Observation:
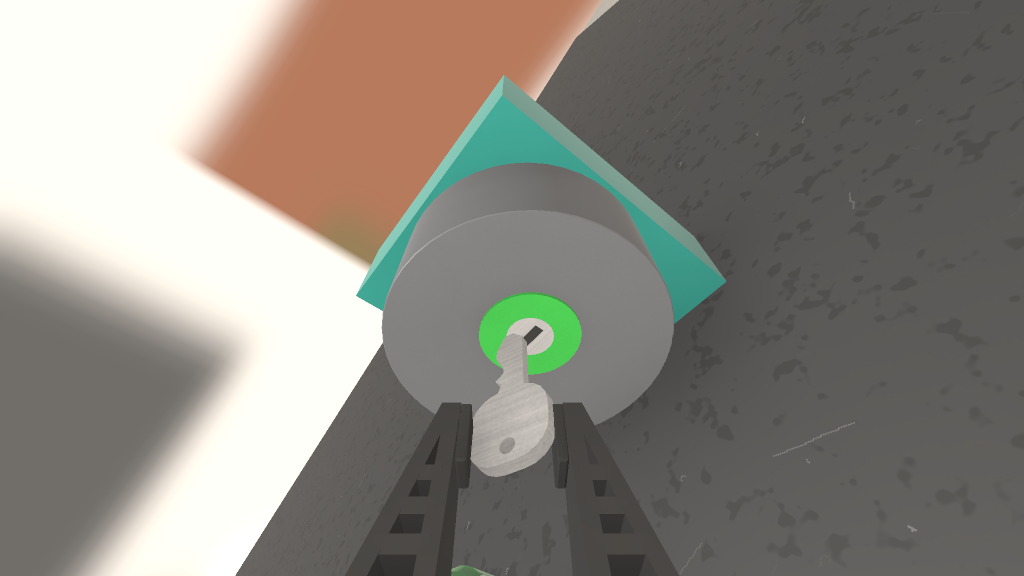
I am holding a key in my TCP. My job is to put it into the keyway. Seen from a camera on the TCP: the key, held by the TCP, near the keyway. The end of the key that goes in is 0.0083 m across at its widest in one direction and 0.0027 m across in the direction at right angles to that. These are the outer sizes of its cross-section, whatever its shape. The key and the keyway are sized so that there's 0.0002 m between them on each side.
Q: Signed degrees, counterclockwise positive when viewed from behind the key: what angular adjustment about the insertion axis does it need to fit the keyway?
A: +21.4
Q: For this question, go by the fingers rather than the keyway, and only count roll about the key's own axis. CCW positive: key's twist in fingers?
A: +30.4°
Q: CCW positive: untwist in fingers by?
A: -30.4°
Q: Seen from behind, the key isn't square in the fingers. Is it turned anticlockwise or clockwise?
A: anticlockwise
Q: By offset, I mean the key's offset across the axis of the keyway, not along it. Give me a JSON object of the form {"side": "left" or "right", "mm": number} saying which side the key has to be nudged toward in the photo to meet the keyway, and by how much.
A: {"side": "right", "mm": 5.5}
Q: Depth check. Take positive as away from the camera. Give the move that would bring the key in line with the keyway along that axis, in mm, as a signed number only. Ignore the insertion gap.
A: +4.6
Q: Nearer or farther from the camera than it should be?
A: nearer
